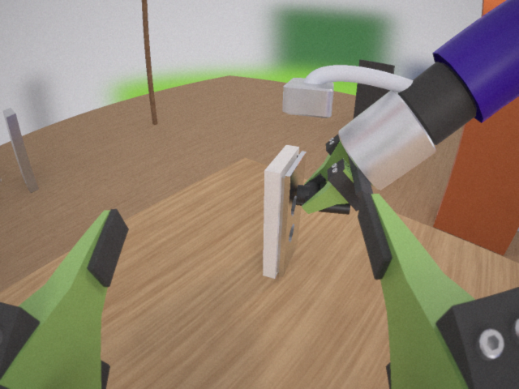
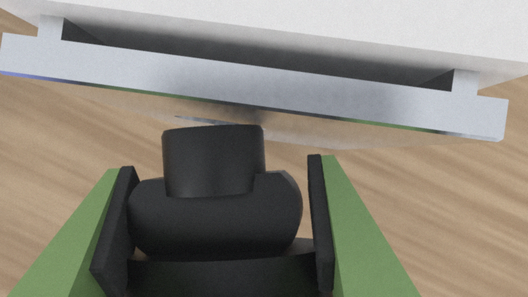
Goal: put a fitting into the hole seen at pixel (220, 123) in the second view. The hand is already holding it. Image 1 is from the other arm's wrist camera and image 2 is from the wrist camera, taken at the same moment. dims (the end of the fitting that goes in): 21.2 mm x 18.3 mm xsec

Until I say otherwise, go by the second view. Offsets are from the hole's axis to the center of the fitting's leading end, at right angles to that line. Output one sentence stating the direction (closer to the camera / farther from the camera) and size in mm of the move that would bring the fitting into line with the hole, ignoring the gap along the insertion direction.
Move it 13.4 mm farther from the camera.
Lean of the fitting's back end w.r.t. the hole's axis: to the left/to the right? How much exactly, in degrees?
11° right
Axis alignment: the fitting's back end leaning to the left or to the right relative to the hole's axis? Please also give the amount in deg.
11° right
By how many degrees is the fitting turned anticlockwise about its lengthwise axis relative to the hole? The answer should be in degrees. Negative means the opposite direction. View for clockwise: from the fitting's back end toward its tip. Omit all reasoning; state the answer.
7
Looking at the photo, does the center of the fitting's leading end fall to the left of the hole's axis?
yes
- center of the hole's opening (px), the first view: [293, 205]
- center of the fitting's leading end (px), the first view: [296, 193]
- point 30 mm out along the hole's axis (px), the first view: [323, 211]
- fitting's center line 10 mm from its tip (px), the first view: [307, 194]
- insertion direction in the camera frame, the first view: [-0.93, -0.20, 0.31]
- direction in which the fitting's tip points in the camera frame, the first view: [-0.98, -0.10, 0.15]
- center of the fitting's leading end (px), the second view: [212, 128]
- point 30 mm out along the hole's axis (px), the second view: [200, 263]
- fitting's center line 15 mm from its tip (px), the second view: [217, 211]
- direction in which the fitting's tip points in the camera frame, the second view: [-0.06, -1.00, 0.01]
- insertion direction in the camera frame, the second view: [0.14, -0.99, 0.00]
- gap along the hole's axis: 1.9 mm
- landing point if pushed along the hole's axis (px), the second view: [214, 118]
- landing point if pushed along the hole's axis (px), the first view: [294, 193]
